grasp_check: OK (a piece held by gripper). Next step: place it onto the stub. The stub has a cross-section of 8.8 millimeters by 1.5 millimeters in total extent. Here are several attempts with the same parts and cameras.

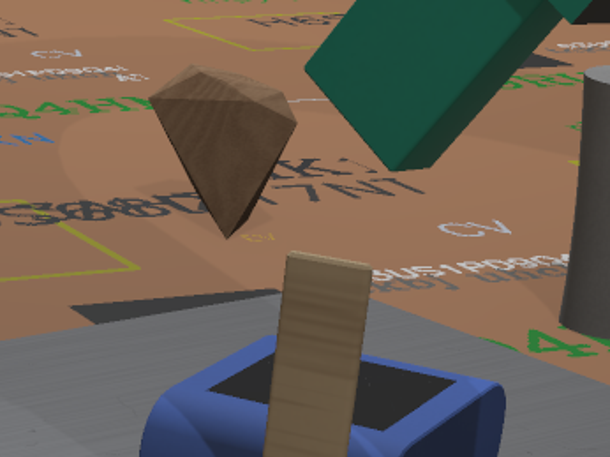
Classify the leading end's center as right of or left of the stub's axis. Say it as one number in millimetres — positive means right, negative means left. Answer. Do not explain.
2
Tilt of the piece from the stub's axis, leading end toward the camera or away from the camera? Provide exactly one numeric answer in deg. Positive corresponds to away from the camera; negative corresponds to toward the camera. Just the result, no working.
17

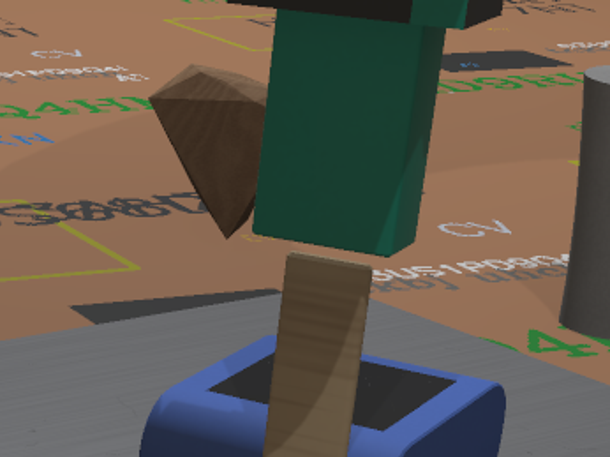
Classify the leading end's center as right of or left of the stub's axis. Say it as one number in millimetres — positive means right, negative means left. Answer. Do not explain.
0
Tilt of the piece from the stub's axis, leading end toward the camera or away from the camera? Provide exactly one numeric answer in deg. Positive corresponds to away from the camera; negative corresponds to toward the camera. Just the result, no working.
0

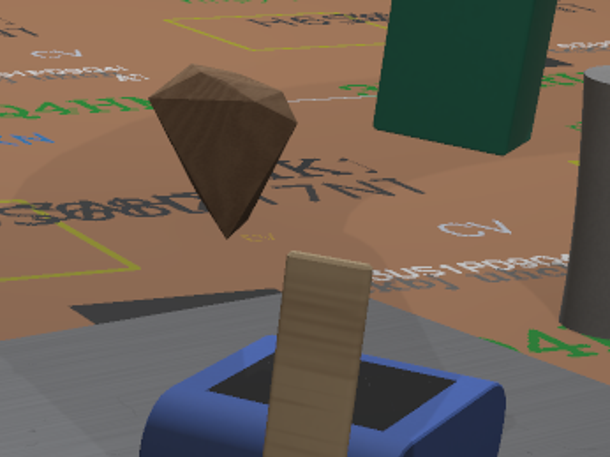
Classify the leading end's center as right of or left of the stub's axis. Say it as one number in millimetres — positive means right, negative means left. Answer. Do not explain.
10
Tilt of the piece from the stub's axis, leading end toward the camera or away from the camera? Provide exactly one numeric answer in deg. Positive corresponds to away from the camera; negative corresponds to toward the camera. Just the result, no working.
5

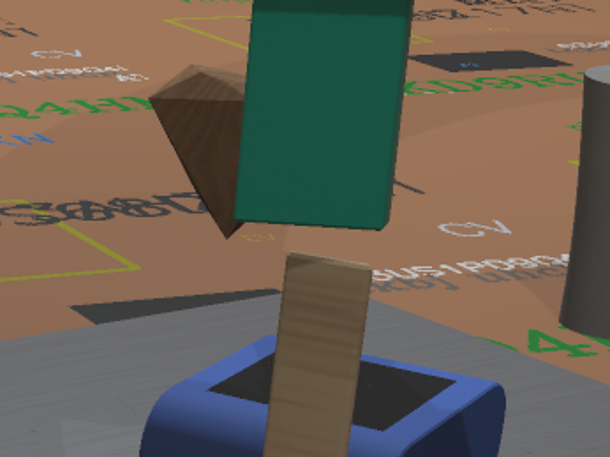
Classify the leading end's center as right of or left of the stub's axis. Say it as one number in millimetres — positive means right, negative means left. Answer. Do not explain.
-2
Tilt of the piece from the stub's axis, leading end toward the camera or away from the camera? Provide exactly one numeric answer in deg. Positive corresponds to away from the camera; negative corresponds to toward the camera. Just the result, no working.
-7

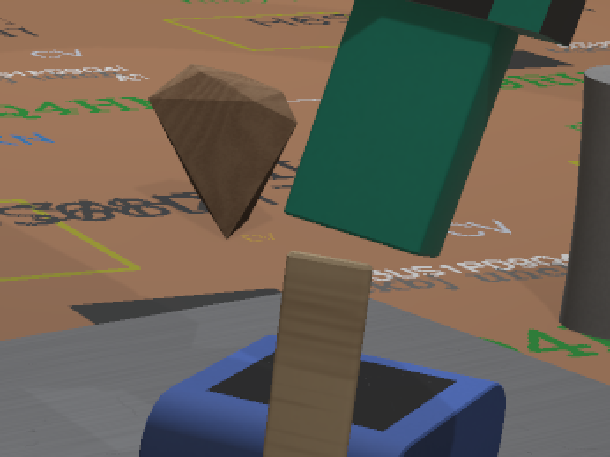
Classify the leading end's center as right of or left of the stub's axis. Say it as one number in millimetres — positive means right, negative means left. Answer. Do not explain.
3
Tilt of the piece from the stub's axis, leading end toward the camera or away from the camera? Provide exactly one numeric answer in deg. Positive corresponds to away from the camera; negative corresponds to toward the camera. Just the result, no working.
-11

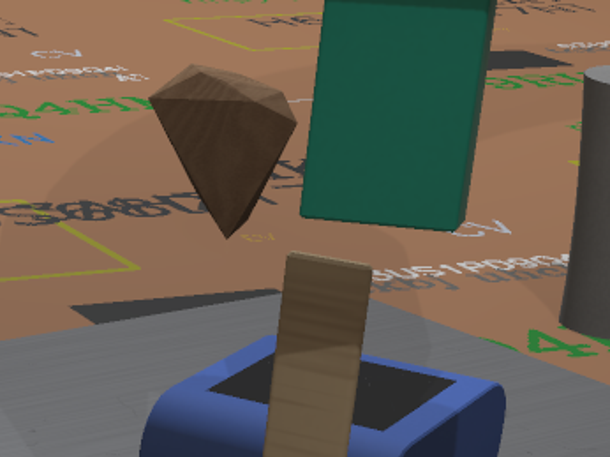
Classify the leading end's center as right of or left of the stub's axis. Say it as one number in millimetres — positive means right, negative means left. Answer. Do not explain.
4
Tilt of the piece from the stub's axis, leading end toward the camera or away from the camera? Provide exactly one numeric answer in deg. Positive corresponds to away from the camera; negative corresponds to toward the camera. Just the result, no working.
-5

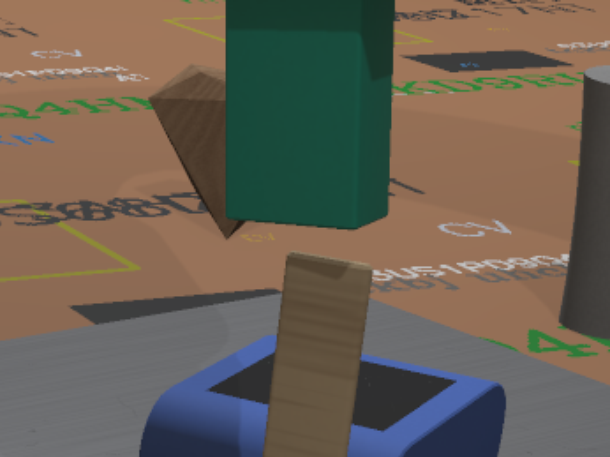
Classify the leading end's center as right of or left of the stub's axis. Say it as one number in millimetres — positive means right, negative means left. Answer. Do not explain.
-3
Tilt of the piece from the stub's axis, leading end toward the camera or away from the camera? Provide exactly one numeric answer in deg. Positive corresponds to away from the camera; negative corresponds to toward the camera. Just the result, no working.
-2

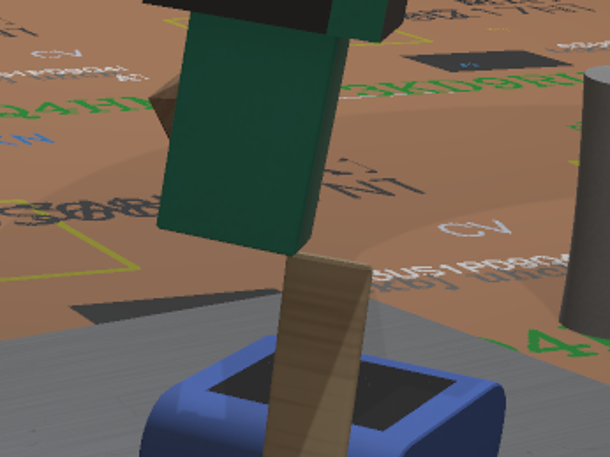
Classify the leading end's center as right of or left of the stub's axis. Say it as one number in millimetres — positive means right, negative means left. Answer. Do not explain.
-10
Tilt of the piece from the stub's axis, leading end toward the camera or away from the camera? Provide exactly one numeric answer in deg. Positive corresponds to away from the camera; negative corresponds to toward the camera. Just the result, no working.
3
